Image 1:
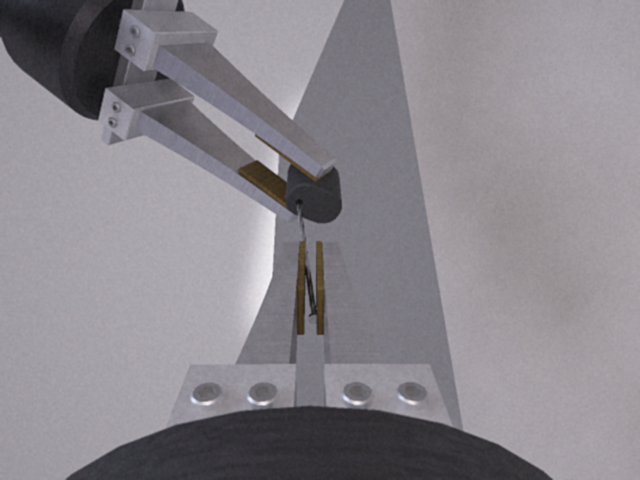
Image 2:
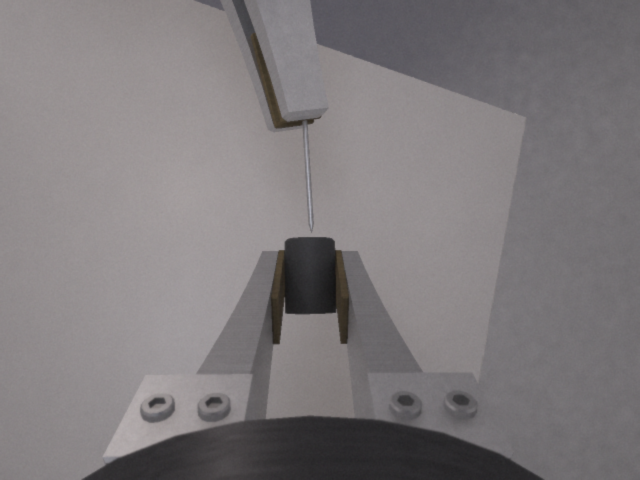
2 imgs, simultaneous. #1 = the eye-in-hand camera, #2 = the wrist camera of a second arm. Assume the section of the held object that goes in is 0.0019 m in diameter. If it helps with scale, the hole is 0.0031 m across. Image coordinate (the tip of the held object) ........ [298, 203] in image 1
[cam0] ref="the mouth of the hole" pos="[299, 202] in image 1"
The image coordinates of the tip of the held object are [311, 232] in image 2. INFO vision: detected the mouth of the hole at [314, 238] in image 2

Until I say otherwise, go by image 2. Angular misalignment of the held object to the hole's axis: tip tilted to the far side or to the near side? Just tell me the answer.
Near side
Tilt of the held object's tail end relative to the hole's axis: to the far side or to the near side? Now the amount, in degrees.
Far side, 5 degrees
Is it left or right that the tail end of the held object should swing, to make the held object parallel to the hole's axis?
Right
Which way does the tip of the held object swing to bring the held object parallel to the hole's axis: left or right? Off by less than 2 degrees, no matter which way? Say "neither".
Left
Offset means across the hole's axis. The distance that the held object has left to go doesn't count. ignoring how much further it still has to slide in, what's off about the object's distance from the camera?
it's too close
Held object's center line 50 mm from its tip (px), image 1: [309, 285]
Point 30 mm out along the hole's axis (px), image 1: [297, 247]
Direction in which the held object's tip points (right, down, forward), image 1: [-0.11, -0.62, 0.78]
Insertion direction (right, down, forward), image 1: [-0.01, -0.62, 0.78]
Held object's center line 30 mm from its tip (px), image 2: [306, 148]
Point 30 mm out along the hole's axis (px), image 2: [312, 151]
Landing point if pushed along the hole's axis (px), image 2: [311, 238]
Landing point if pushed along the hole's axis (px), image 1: [298, 200]
